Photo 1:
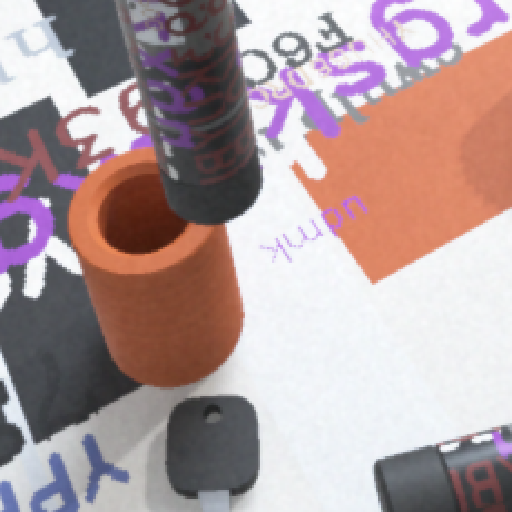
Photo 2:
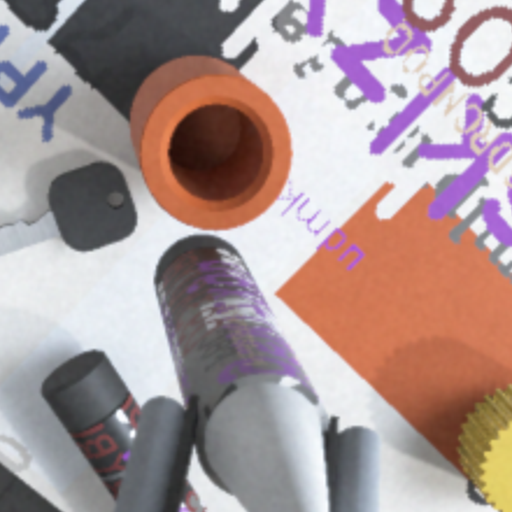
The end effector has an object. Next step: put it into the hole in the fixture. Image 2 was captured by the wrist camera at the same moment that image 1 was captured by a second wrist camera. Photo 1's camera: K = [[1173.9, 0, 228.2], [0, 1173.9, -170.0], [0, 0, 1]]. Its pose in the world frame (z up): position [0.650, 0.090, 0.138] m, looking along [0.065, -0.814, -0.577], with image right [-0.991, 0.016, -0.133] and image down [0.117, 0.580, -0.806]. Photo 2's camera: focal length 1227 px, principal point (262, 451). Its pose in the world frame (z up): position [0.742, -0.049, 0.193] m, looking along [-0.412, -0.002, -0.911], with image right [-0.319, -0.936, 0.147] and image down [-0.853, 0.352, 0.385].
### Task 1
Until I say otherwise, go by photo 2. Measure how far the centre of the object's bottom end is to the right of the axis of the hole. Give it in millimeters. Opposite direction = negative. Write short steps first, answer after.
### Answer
Leading end at (200, 279), hole at (216, 154)
Gap along the axis ≈ 20.2 mm
Pushed straight in, it lands at (191, 254)
Its miss has a component of 27.7 px to the left
Scale that way ≈ 4.76 px/mm
Offset = 27.7 / 4.76 = 5.8 mm
So: -5.8
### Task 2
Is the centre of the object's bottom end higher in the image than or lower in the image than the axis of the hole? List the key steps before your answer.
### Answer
Leading end at (200, 279), hole at (216, 154)
Gap along the axis ≈ 20.2 mm
Pushed straight in, it lands at (191, 254)
Its miss has a component of 99.1 px toward the bottom of the picture
Scale that way ≈ 4.77 px/mm
Offset = 99.1 / 4.77 = 20.8 mm
So: lower
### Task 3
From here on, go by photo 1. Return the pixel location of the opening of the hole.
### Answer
(143, 207)
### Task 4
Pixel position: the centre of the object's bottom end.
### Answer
(214, 186)
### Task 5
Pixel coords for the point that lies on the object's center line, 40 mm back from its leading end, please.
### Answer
(181, 36)
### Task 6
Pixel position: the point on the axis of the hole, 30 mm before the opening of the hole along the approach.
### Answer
(115, 110)
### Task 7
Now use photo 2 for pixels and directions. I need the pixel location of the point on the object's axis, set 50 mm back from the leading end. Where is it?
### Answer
(232, 359)
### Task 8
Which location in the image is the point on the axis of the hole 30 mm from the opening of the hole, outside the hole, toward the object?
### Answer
(235, 181)
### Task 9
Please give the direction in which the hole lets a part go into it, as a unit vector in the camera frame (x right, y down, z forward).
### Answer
[-0.15, -0.38, 0.91]
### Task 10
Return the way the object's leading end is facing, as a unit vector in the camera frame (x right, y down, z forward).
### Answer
[-0.15, -0.38, 0.91]
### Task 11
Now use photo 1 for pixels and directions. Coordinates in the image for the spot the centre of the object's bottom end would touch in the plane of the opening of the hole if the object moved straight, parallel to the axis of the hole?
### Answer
(229, 250)
